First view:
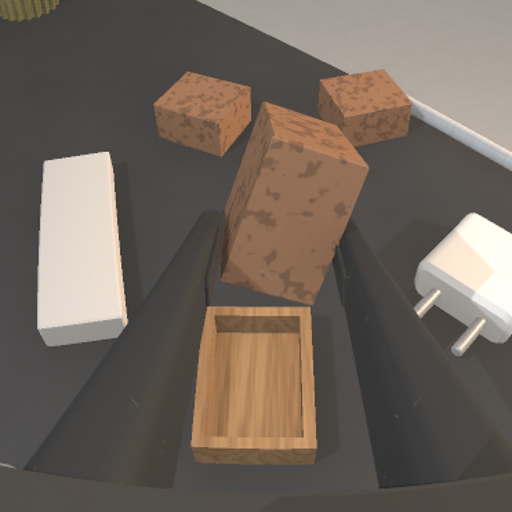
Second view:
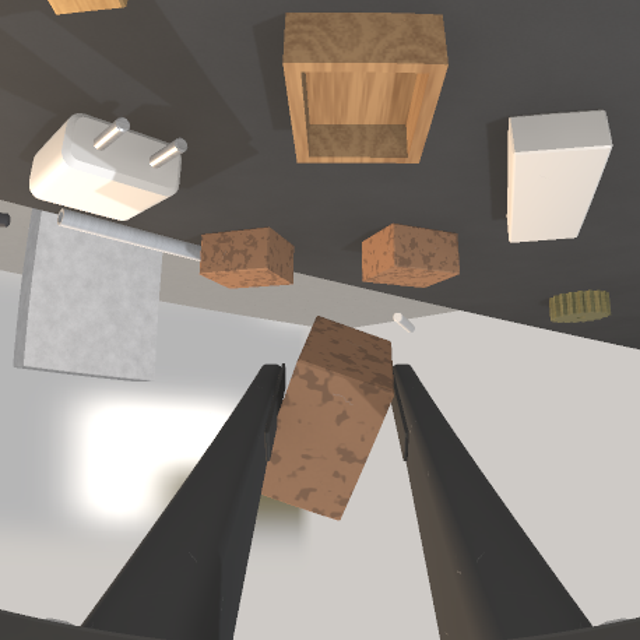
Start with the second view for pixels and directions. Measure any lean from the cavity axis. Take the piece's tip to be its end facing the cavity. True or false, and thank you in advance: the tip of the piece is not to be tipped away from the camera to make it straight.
False

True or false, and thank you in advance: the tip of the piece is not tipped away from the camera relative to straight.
True

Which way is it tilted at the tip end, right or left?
right

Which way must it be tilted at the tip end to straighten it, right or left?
left

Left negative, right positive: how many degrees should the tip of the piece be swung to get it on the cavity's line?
-20.2°

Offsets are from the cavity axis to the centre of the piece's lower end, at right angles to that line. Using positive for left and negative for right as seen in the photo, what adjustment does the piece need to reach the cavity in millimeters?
-3.0 mm
